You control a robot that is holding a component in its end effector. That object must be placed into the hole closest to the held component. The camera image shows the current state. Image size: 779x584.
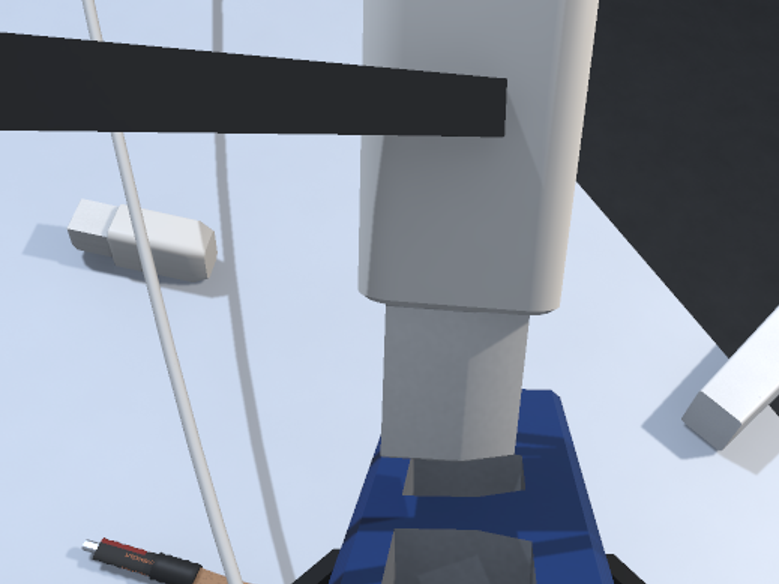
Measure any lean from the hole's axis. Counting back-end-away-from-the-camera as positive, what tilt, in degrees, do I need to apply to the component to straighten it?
4 degrees

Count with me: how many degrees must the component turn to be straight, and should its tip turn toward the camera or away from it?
4 degrees, toward the camera.

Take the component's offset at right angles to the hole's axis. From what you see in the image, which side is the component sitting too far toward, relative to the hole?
The left

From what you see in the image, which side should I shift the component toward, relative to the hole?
The right

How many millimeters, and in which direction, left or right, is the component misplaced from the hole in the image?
2.2 mm, left

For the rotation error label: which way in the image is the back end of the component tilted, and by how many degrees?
Right, 4°

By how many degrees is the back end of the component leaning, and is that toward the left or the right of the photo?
4°, toward the right.

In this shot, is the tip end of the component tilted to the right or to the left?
It's tilted to the left.

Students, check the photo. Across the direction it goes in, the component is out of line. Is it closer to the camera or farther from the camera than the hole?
Closer

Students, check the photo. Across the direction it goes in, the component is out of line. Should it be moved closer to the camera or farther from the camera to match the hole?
Farther

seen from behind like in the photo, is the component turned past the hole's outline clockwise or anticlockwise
anticlockwise
